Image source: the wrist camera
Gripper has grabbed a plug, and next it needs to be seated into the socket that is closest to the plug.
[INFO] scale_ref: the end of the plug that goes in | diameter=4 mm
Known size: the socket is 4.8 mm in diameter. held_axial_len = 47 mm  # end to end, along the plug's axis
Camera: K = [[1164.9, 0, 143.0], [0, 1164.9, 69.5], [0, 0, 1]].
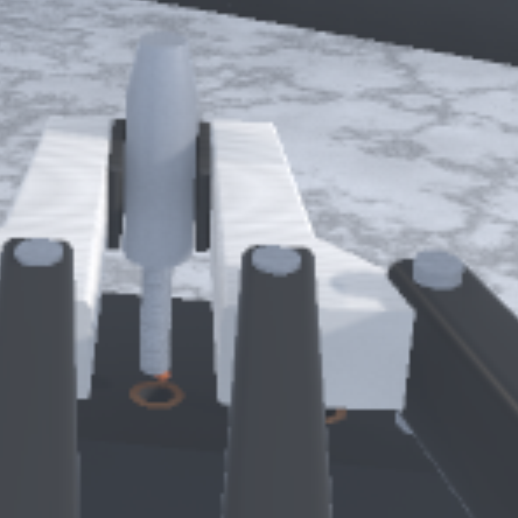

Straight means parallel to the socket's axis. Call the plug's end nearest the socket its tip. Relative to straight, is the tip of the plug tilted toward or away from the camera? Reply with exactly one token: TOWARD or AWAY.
AWAY
